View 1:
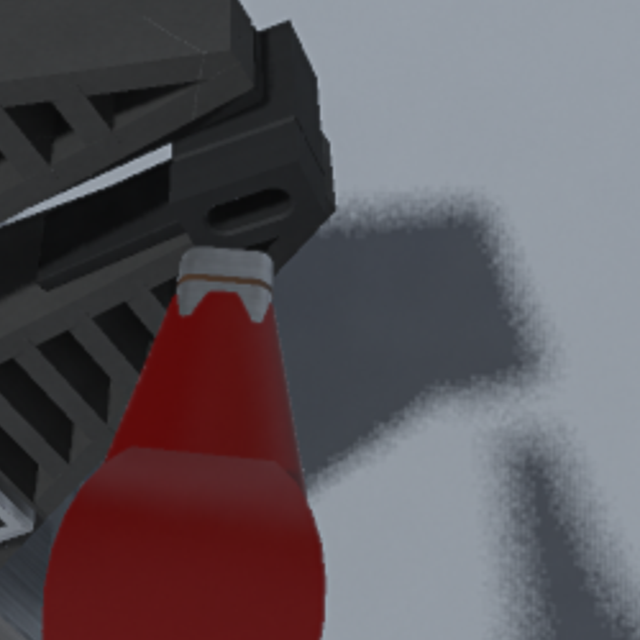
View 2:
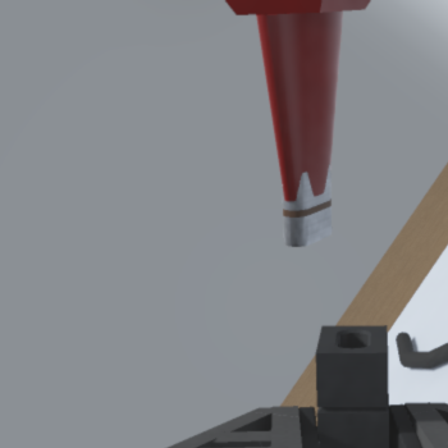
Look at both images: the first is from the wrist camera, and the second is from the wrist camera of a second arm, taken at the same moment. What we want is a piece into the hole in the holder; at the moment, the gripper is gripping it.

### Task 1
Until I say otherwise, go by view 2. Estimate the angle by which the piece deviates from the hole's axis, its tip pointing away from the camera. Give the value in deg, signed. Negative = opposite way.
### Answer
5
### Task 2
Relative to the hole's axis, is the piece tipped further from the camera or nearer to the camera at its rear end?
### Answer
Nearer
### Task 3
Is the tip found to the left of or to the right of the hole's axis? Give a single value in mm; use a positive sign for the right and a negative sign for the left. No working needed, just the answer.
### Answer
-5
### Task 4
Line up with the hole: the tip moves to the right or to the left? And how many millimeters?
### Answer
Right, 5 mm
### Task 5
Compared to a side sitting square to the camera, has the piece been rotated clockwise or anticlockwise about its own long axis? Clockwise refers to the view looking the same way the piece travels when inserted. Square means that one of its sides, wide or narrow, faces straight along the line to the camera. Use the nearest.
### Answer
Clockwise
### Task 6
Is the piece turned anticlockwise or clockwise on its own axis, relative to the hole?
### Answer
Clockwise
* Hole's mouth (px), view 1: x=248, y=212
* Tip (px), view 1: x=227, y=260
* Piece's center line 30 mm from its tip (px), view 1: x=193, y=557
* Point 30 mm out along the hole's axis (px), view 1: x=252, y=462
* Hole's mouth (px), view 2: x=353, y=338
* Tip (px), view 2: x=308, y=239
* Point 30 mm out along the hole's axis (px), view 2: x=349, y=70
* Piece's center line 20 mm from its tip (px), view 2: x=303, y=56
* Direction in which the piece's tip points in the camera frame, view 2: [0.04, 0.95, 0.30]
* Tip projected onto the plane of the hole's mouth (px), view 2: x=310, y=338
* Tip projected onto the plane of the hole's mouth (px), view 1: x=228, y=175
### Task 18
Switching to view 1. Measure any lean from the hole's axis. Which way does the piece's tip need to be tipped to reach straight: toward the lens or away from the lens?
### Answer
Away from the lens, by 2°.
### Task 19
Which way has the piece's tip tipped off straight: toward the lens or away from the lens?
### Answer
Toward the lens, by 2°.
